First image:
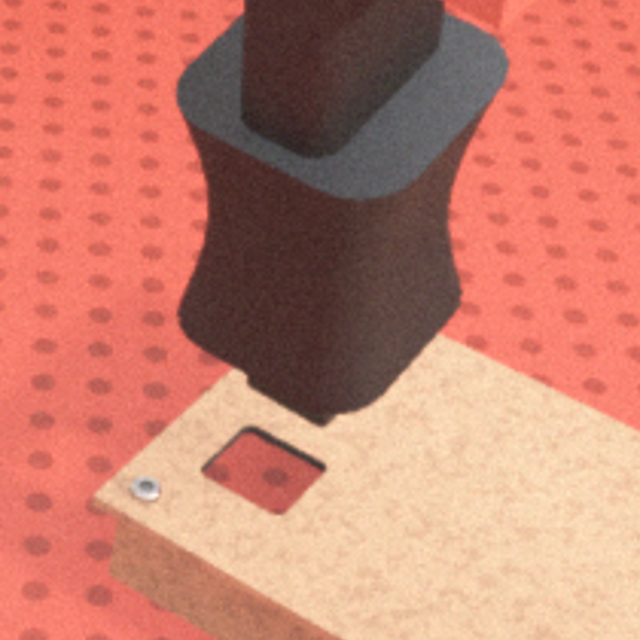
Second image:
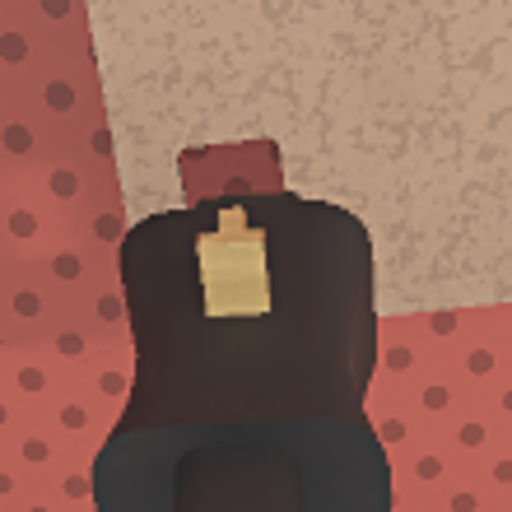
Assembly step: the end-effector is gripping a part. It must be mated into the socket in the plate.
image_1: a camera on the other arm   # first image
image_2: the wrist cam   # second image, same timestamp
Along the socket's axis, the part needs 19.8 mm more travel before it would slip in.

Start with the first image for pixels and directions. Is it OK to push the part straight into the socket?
No. Tilt the part's back end 6° right and 13° to the far side, pivoting on its tip. Roll it 3° counterclockwise, as seen from its back end. Move the part 3.4 mm left and 1.1 mm to the far side. Then push it straight in.
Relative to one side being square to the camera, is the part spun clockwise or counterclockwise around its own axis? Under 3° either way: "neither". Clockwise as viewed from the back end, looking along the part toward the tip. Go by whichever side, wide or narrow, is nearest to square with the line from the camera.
Clockwise
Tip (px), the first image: (311, 378)
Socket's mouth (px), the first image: (264, 469)
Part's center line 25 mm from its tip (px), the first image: (323, 256)
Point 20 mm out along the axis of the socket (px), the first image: (289, 366)
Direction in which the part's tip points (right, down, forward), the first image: [0.11, 0.51, 0.85]
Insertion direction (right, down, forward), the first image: [-0.05, 0.66, 0.75]
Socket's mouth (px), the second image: (234, 193)
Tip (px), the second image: (253, 236)
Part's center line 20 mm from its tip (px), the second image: (251, 329)
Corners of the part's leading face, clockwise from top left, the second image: (198, 198), (298, 190), (305, 273), (210, 280)
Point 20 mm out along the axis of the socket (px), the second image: (226, 242)
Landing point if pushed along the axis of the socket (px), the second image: (258, 188)
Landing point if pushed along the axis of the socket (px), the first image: (285, 479)
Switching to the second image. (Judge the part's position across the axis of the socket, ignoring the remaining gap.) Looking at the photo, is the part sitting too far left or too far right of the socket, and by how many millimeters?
Too far right, 3.4 mm
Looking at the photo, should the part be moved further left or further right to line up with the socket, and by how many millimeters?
Further left, 3.4 mm
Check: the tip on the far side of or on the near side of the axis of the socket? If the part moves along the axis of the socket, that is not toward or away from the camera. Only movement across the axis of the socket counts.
Near side
